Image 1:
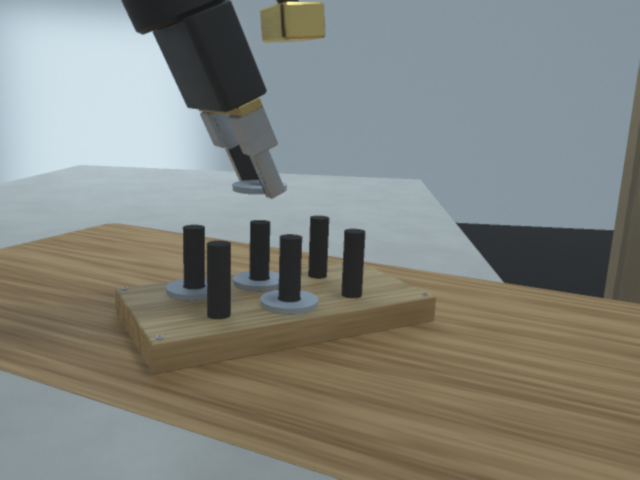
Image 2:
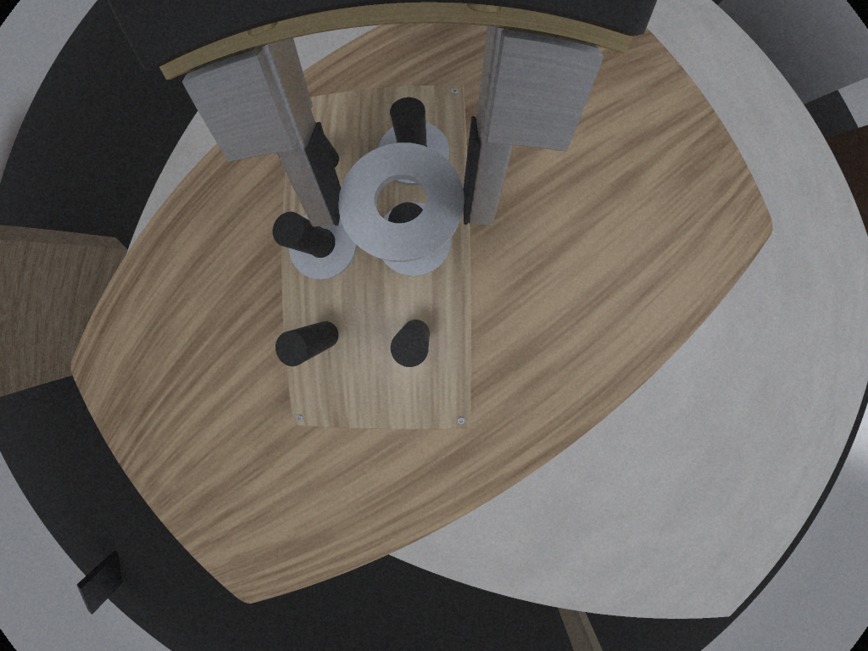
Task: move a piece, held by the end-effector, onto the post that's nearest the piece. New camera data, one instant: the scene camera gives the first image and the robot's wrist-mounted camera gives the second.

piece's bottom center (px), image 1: [259, 190]
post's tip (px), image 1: [260, 221]
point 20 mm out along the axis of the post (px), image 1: [260, 194]
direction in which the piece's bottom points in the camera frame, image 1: [-0.02, 0.97, 0.24]
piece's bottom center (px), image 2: [401, 202]
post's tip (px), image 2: [407, 220]
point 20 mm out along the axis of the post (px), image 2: [402, 207]
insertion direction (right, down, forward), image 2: [0.00, -0.11, 0.99]
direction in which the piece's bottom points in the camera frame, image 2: [0.01, -0.09, 1.00]
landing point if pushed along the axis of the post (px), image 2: [407, 218]
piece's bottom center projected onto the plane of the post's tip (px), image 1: [259, 221]
